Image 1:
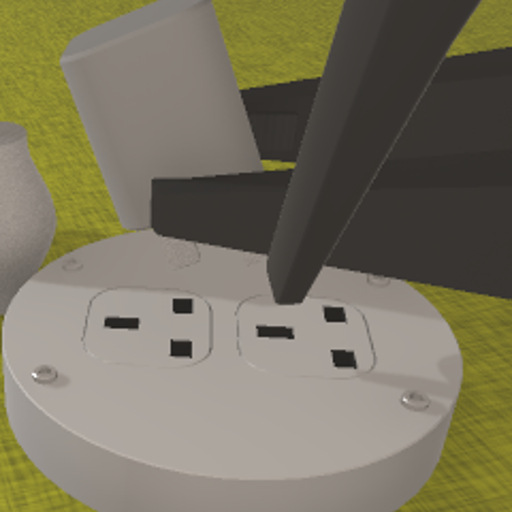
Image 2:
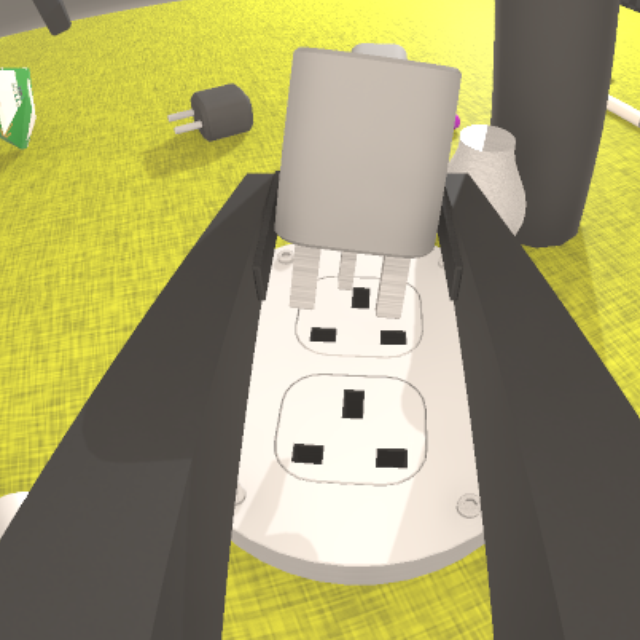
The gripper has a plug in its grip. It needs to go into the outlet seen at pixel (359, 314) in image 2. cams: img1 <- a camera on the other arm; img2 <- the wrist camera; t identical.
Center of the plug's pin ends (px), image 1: [213, 255]
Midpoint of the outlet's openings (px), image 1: [148, 324]
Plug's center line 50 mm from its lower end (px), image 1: [151, 74]
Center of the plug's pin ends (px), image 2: [344, 295]
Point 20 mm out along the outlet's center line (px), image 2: [359, 269]
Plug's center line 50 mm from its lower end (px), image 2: [369, 111]
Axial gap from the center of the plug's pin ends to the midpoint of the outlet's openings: 2.52 cm
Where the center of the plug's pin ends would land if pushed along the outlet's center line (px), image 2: [346, 352]
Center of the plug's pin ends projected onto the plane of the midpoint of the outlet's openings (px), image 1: [206, 334]

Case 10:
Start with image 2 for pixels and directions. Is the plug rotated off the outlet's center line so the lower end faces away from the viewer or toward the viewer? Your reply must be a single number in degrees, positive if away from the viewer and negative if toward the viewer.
-21

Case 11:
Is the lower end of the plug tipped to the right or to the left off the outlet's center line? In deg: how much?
Left, 8°

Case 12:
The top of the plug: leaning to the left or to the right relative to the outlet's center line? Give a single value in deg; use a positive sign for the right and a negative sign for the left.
8

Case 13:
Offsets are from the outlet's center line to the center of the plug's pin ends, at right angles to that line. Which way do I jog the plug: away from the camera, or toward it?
away

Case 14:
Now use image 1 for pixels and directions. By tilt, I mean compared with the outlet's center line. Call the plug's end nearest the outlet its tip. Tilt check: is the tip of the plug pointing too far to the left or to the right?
right
